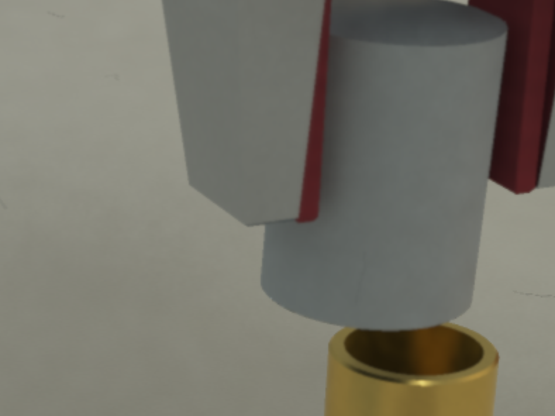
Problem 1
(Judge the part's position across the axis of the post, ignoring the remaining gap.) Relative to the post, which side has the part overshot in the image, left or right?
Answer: Left
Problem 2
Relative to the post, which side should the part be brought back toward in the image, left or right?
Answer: Right
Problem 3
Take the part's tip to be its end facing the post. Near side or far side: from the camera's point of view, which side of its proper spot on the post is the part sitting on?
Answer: Near side
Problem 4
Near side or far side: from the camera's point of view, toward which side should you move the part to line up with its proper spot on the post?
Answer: Far side
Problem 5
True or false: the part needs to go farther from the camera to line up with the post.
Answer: True
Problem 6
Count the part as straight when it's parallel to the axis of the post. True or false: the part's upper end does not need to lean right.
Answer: true
